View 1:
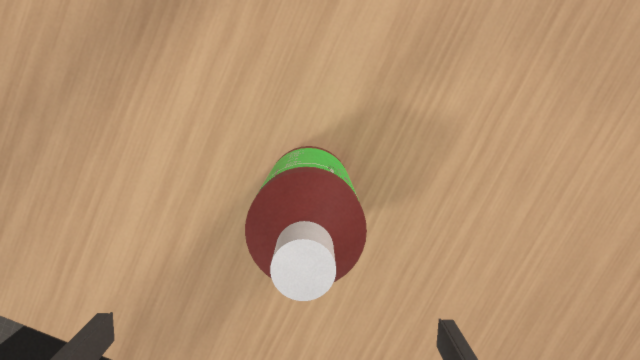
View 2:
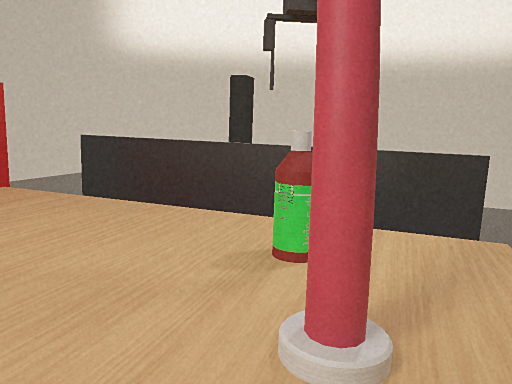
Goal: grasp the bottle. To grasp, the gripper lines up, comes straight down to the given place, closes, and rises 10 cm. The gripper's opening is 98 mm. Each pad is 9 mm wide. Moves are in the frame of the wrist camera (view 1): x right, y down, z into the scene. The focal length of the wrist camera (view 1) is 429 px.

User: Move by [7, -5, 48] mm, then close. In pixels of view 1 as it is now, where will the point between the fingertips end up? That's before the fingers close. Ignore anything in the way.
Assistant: [304, 278]

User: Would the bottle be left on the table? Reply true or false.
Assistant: true

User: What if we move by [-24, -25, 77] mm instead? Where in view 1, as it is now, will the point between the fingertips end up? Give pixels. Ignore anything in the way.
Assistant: [243, 222]

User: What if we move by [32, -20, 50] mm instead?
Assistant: [365, 239]

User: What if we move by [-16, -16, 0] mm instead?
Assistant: [223, 277]

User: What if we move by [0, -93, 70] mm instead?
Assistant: [291, 78]
